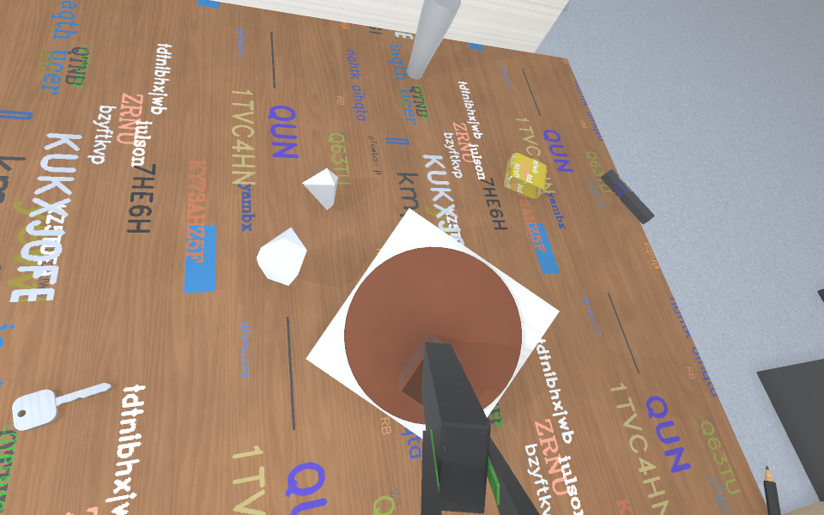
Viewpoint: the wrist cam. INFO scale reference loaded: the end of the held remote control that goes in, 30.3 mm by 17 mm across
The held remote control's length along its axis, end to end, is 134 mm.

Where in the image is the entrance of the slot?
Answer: [431, 378]

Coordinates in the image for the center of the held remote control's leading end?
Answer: [436, 365]

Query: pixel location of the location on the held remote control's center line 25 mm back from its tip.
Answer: [438, 376]

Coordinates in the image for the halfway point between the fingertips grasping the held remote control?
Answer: [454, 437]

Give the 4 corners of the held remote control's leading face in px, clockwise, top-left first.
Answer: [426, 343], [449, 345], [445, 388], [422, 386]

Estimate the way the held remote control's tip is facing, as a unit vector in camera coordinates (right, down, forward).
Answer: [-0.01, 0.01, 1.00]

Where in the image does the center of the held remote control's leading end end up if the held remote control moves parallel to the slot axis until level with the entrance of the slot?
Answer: [435, 363]

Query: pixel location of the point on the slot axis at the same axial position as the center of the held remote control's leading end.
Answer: [431, 380]

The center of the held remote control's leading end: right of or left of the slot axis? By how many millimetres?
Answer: 5.0 mm right

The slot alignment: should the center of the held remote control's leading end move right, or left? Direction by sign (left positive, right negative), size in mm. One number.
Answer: +5.0

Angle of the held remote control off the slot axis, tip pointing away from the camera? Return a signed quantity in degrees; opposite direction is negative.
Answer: 0.0

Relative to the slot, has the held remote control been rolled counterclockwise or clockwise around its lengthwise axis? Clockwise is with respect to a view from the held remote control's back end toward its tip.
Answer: Counterclockwise

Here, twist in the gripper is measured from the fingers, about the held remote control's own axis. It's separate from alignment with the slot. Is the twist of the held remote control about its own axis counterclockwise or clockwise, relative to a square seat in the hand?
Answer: Clockwise

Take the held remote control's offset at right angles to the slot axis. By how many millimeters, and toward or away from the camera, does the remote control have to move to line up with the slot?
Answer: 8.7 mm away from the camera.

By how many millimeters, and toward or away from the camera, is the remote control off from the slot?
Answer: 8.7 mm toward the camera.
